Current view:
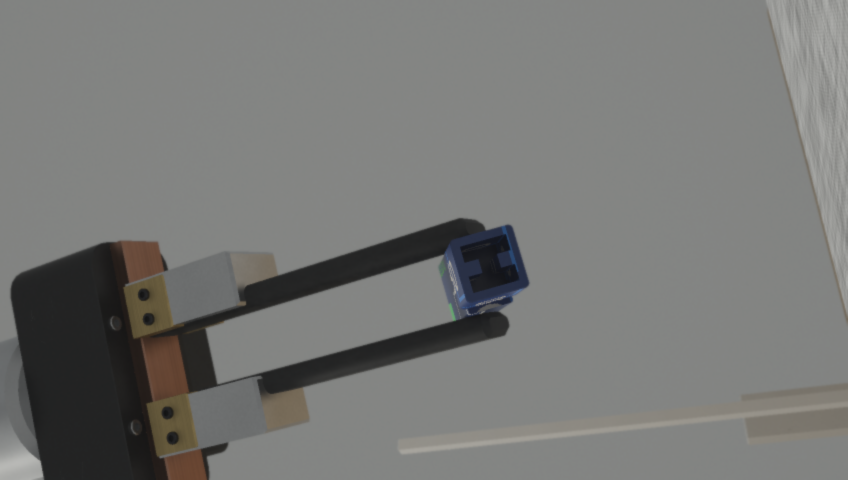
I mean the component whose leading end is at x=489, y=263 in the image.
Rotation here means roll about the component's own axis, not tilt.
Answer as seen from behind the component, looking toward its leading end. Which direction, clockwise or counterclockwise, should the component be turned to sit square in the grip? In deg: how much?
2.5° counterclockwise
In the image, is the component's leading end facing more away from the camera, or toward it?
Toward
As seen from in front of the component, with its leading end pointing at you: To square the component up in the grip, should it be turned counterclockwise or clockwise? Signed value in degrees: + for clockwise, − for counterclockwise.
2.5
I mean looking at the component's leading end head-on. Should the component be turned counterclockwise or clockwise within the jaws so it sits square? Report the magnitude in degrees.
2.5° clockwise
